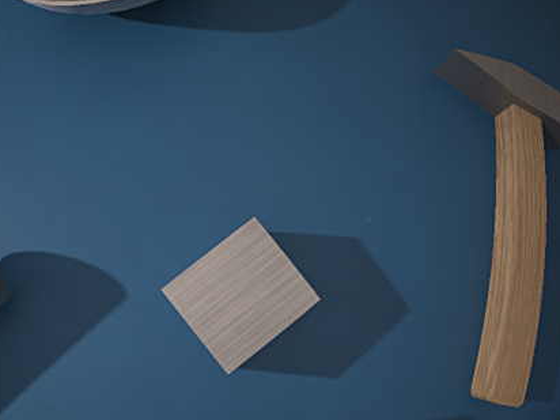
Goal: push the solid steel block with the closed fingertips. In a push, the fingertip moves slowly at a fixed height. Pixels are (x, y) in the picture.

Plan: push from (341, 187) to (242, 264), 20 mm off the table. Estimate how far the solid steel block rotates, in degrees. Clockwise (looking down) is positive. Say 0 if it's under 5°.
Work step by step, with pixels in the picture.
In the picture, it goes mostly left.
The center of mass is at (239, 296).
The push's line passes above the center of mass.
Pushing left, above the center of mass, turns it counterclockwise.
Answer: -23
